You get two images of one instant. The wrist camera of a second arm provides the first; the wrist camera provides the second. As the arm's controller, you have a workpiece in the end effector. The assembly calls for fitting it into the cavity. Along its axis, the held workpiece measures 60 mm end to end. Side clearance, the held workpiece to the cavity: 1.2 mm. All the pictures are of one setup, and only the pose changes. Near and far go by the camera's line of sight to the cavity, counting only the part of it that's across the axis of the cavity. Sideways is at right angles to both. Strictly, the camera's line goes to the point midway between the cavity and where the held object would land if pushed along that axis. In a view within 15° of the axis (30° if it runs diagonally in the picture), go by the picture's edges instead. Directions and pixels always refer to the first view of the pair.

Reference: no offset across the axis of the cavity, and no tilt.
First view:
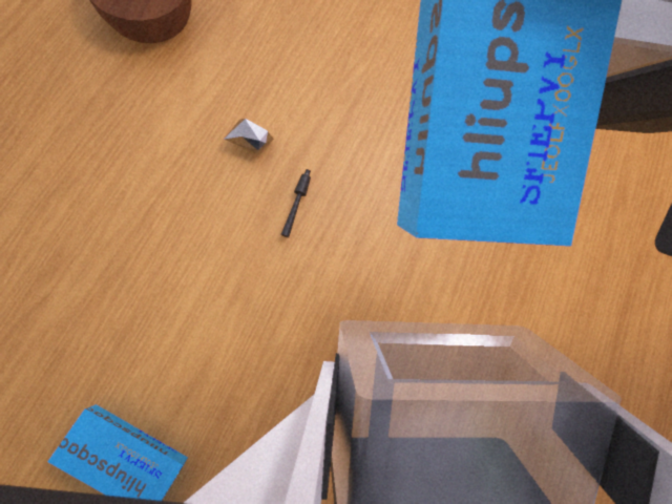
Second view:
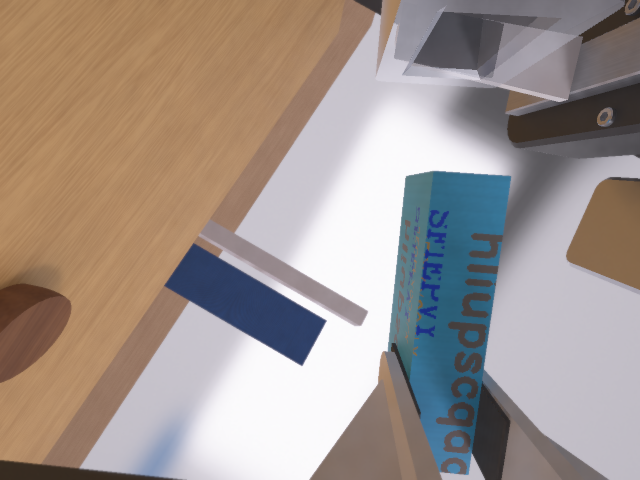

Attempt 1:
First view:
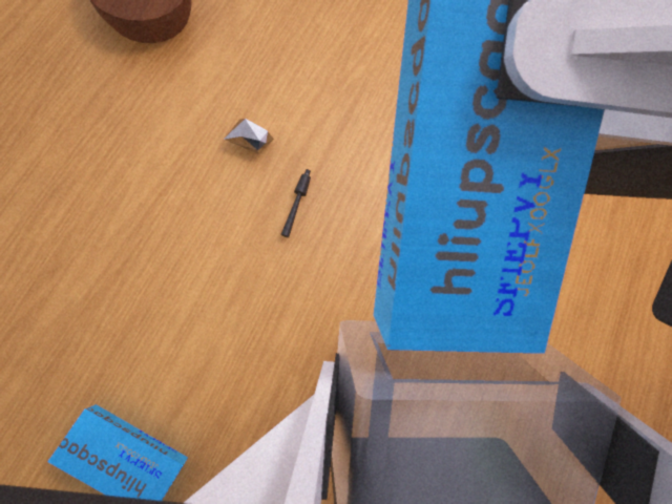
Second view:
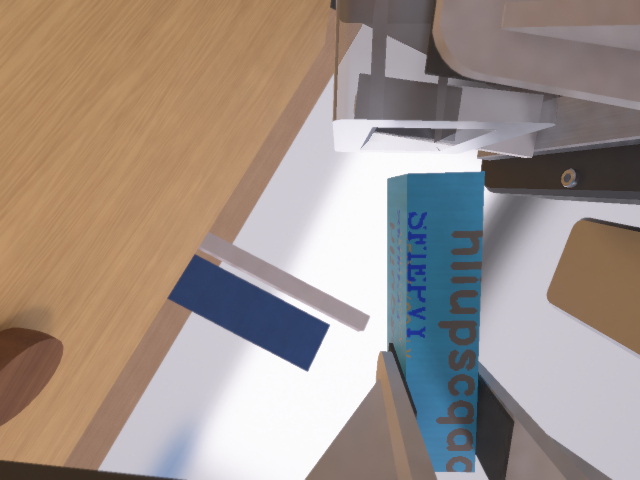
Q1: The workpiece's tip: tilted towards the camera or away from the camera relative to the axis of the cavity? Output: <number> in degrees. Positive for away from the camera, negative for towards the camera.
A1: 3

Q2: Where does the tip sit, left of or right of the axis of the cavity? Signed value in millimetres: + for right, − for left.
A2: -1.9

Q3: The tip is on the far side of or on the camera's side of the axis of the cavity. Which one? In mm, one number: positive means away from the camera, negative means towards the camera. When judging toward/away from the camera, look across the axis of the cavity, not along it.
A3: -5.6
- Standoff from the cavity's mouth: 6.6 mm

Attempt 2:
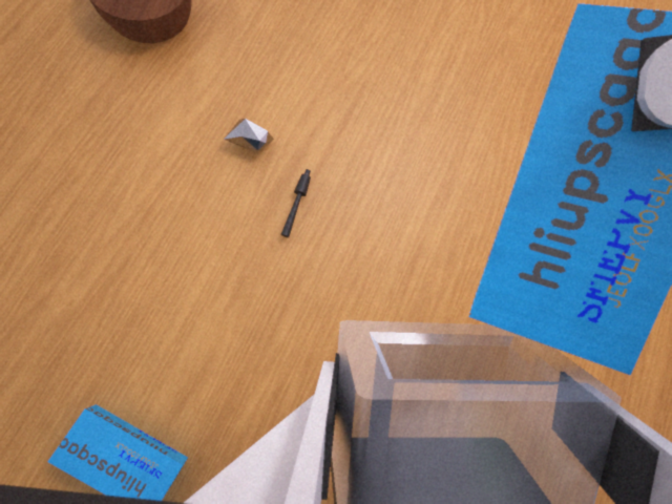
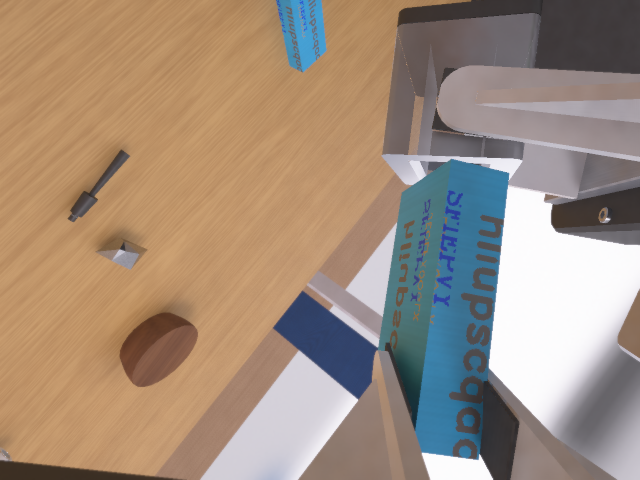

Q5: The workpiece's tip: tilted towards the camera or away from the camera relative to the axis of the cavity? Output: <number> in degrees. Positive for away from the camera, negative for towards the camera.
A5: -5

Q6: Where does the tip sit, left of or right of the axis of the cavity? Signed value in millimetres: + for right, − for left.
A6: 14.5

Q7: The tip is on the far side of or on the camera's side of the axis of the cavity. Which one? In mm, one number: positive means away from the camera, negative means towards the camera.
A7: 8.0
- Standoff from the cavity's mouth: 5.3 mm

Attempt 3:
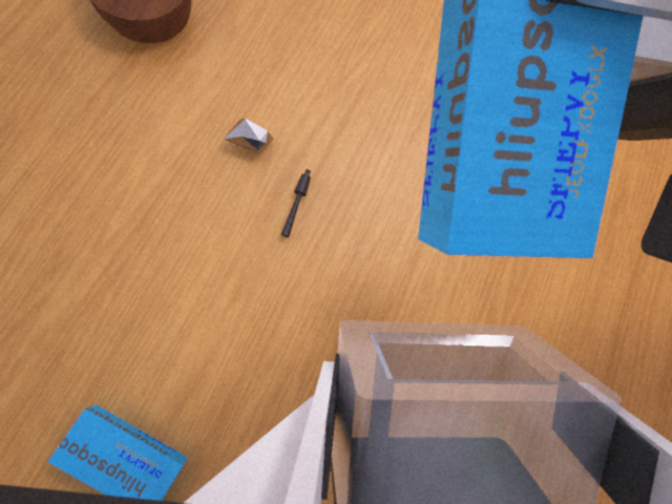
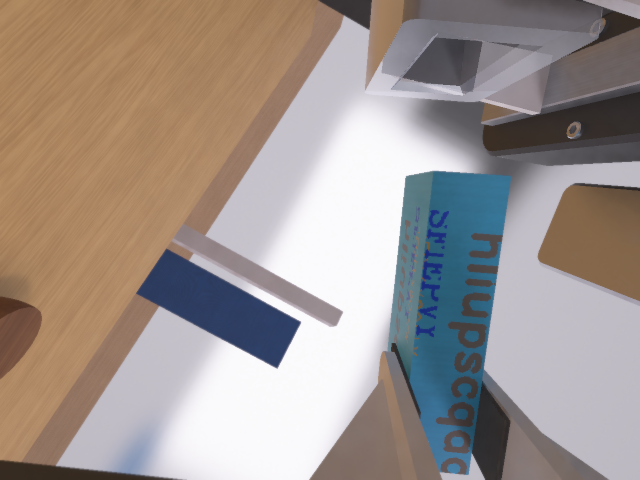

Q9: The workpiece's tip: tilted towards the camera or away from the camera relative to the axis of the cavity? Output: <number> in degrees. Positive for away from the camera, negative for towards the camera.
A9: 0

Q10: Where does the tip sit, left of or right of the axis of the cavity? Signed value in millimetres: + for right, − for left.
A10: 4.5

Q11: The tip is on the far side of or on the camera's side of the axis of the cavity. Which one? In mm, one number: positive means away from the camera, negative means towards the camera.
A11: 2.0
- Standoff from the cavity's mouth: 23.1 mm

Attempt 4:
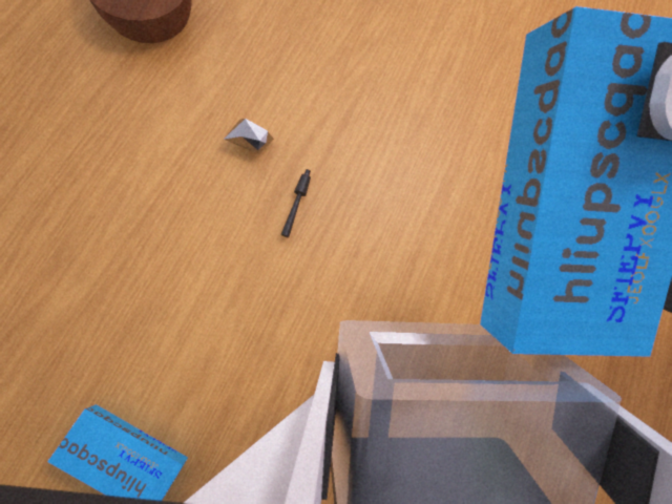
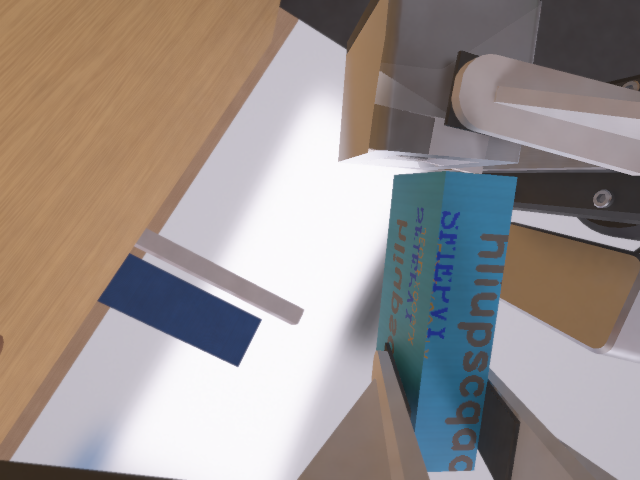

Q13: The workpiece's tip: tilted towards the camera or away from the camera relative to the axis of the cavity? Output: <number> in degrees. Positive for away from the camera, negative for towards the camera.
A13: 0

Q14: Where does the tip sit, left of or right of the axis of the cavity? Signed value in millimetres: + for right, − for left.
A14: 18.2

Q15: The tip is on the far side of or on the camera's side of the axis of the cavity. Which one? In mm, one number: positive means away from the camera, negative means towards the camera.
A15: 11.5
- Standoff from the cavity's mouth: 3.9 mm
